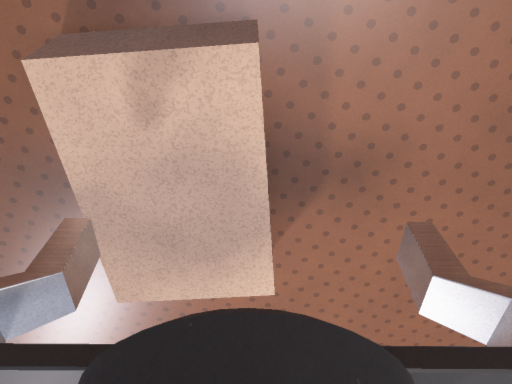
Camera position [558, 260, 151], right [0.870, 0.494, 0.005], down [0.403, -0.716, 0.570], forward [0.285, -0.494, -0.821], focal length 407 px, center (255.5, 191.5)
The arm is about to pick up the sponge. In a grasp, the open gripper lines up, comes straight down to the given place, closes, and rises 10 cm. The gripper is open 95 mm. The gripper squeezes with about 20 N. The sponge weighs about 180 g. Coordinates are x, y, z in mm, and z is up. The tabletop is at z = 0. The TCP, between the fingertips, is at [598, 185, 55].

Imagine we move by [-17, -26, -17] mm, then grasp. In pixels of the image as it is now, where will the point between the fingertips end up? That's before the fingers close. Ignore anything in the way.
[173, 237]

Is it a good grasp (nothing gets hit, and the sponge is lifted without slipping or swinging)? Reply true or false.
false

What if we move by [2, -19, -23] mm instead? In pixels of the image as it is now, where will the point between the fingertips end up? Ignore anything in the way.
[231, 234]

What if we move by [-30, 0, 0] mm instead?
[157, 200]

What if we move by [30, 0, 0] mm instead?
[329, 273]

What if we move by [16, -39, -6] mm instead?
[237, 311]

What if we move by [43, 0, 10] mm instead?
[365, 308]

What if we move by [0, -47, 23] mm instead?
[177, 383]
